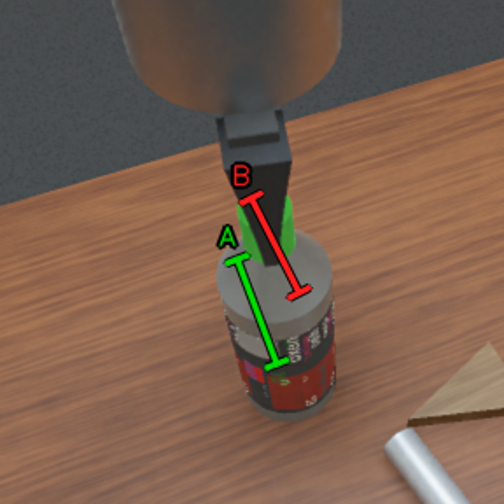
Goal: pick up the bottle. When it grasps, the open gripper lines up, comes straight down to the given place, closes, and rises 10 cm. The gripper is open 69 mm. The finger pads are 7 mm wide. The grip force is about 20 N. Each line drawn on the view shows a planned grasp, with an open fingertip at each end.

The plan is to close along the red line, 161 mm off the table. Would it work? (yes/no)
yes
